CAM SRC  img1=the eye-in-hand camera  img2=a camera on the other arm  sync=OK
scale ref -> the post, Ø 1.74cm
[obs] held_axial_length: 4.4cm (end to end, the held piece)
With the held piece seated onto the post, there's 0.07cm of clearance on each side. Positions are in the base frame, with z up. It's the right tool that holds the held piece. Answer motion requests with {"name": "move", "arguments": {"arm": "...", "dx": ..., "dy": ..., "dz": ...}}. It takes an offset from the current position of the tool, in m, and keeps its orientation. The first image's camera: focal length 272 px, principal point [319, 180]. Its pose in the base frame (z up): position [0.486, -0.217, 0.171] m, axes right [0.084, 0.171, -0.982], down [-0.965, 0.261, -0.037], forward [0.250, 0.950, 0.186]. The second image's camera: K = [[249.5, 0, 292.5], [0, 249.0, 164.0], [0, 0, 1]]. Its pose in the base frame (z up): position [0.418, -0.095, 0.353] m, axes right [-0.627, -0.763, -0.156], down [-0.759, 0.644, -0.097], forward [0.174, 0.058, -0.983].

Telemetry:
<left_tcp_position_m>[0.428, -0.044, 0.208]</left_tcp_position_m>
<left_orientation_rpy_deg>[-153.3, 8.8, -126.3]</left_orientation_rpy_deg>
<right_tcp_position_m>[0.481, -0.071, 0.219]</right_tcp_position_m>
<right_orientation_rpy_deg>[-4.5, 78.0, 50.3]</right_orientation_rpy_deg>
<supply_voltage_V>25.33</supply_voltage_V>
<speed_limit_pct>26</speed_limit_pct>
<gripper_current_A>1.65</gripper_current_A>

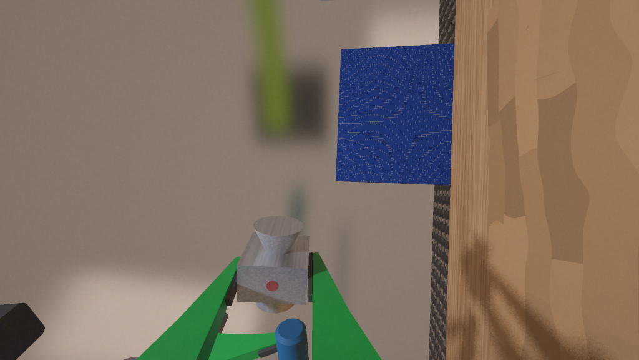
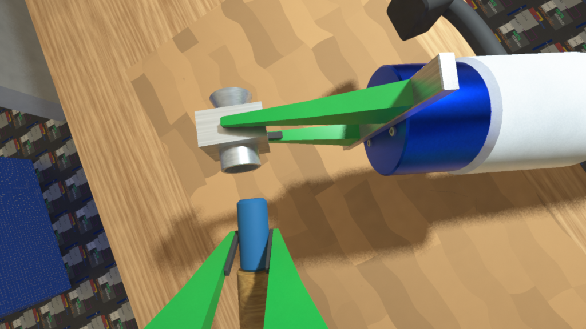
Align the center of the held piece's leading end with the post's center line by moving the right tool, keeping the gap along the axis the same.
{"name": "move", "arguments": {"arm": "right", "dx": -0.001, "dy": -0.002, "dz": -0.008}}

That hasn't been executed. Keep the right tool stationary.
{"name": "move", "arguments": {"arm": "right", "dx": 0.000, "dy": 0.000, "dz": 0.000}}
